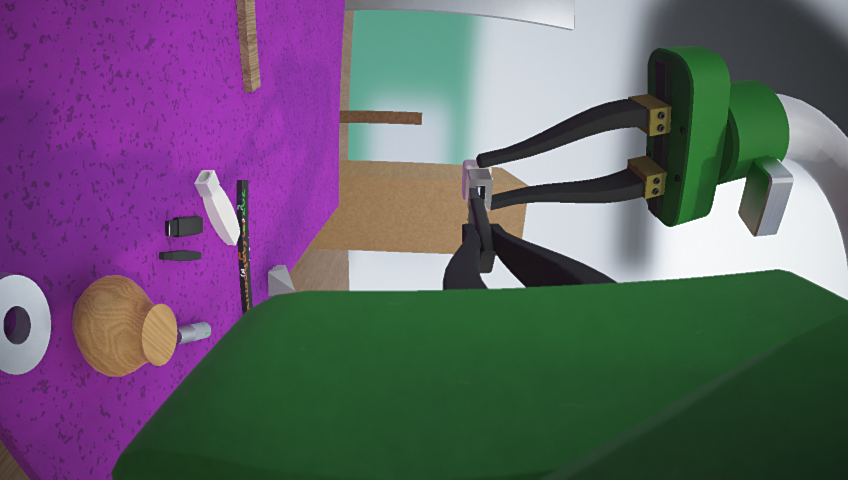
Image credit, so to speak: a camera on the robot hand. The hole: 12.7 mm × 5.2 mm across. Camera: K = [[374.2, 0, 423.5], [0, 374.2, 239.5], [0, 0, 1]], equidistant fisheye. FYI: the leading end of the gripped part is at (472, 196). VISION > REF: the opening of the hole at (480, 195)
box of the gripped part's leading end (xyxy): [467, 187, 477, 205]
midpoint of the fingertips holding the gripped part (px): (480, 232)
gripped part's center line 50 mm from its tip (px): (486, 260)
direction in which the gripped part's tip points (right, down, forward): [-0.03, -0.66, 0.75]
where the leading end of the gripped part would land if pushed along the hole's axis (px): (472, 195)
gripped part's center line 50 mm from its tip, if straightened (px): (485, 254)

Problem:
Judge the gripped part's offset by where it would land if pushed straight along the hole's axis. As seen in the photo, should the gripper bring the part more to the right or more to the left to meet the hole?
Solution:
It should bring it more to the right.

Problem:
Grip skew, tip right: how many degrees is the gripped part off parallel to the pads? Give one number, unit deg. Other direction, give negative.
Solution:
-1

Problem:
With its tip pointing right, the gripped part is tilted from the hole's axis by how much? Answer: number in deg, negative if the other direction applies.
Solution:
0

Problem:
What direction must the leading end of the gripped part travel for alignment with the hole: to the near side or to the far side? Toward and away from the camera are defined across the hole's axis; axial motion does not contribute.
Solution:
far side

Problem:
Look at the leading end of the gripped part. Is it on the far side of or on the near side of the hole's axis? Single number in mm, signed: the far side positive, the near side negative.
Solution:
-1.3

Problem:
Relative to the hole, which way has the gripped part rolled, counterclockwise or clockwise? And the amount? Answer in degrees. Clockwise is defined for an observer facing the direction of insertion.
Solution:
clockwise, 2 degrees

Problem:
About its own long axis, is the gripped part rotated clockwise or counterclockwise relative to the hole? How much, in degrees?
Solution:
clockwise, 2 degrees

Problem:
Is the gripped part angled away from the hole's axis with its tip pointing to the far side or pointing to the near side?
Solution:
near side

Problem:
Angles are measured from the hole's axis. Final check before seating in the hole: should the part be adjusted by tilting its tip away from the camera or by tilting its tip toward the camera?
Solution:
It should be adjusted by tilting its tip 5° away from the camera.
